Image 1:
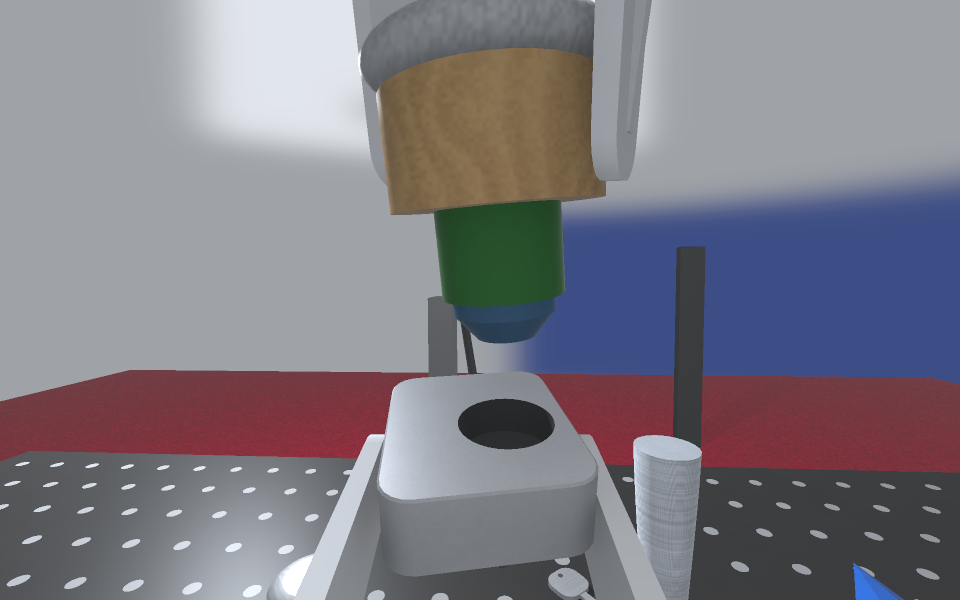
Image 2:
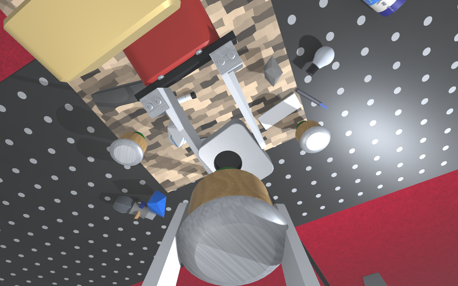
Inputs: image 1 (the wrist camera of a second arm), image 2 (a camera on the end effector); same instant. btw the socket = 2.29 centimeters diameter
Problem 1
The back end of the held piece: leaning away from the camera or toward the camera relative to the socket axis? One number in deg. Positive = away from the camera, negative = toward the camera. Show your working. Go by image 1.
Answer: If it were straight, the held piece would be seen about 72° from end-on
It's seen about 74° from end-on
Its back end leans 74 - 72 = 2° away from the camera, so its tip points toward the camera
Answer: 2

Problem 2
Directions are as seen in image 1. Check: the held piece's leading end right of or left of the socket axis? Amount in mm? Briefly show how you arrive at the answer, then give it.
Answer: Tip at (506, 334), socket at (505, 421)
Gap along the axis ≈ 21.6 mm
Pushed straight in, it lands at (506, 421)
Its miss has a component of 0.4 px right
Scale that way ≈ 4.23 px/mm
Offset = 0.4 / 4.23 = 0.1 mm
Answer: Right, 0.1 mm
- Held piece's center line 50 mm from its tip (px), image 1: (488, 95)
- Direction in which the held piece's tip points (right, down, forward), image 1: [0.08, 0.98, 0.19]
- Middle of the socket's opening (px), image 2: (227, 163)
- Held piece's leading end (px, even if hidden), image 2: (227, 177)
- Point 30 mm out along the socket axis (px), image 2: (226, 184)
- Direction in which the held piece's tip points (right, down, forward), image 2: [-0.06, -0.35, 0.93]
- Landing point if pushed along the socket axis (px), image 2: (227, 163)
